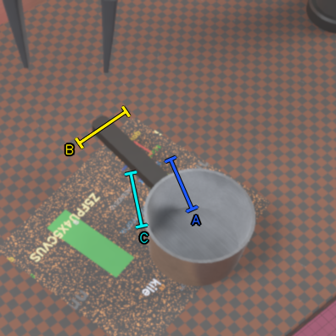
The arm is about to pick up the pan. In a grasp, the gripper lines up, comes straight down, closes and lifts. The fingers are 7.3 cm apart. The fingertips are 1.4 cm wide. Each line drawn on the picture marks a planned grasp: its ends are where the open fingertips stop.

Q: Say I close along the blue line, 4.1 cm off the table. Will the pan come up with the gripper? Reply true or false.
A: true
